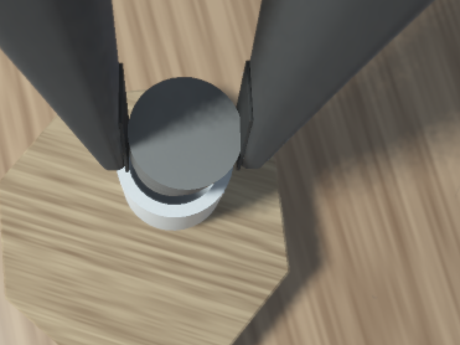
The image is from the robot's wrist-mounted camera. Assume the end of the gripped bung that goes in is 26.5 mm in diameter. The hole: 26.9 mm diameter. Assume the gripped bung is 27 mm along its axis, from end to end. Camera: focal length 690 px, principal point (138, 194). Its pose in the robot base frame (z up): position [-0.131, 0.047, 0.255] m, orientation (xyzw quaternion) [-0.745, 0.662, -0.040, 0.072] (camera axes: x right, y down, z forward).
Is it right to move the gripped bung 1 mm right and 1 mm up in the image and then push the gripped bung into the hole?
No. Swing the gripped bung's top 6° left, pivoting on its leading end. Then make that move, and slide it straight in.
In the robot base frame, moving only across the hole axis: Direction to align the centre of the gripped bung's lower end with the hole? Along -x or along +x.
+x
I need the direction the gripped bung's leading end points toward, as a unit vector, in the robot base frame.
[-0.01, 0.10, -0.99]
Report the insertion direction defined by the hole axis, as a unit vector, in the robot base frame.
[0.00, 0.00, -1.00]
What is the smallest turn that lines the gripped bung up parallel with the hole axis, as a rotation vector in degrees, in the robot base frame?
[-6, -1, 0]
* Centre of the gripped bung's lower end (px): (172, 156)
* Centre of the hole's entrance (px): (174, 159)
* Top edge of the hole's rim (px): (174, 114)
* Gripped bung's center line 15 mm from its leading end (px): (179, 143)
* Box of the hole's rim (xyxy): [128, 114, 220, 204]
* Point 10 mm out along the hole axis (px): (175, 151)
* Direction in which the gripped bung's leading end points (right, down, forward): [-0.07, 0.16, 0.99]
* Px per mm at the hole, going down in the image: 3.4
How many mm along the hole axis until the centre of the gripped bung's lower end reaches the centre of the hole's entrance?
Can't tell exactly from nearly end-on: about 1 to 22 mm. A side view would settle it.
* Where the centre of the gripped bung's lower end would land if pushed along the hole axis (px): (172, 161)
